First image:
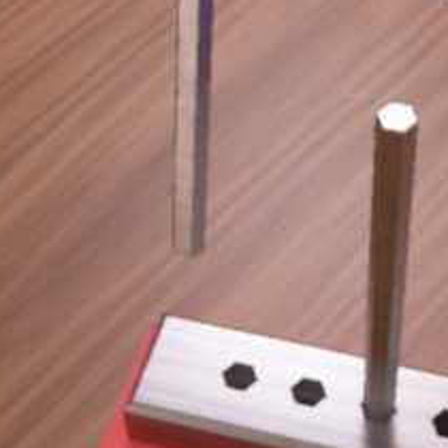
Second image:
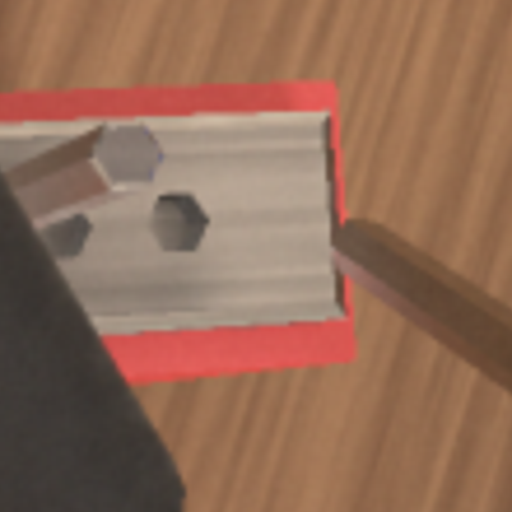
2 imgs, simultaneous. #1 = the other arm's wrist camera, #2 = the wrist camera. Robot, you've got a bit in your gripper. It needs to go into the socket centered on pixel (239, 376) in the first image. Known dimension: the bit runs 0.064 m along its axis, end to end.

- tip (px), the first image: [188, 249]
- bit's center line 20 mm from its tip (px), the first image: [191, 119]
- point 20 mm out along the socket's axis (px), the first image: [233, 292]
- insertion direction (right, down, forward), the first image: [0.05, 0.65, 0.76]
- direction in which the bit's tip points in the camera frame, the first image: [-0.04, 0.85, 0.52]
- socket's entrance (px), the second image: [177, 222]
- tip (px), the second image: [355, 244]
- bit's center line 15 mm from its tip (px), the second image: [430, 295]
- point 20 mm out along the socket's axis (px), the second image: [251, 200]
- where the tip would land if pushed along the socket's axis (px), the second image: [266, 265]
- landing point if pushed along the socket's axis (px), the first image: [198, 343]

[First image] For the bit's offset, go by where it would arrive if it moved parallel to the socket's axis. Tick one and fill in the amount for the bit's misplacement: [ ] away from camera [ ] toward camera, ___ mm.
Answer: Away from camera, 6.5 mm

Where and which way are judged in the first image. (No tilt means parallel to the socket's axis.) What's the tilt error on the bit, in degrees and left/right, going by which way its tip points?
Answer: 6° left

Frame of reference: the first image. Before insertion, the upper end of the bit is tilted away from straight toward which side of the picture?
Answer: Right

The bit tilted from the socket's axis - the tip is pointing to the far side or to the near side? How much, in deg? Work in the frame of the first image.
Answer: 18° to the near side

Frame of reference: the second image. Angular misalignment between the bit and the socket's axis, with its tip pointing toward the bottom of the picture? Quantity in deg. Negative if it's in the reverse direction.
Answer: -18

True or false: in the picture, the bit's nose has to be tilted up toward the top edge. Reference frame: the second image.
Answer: False
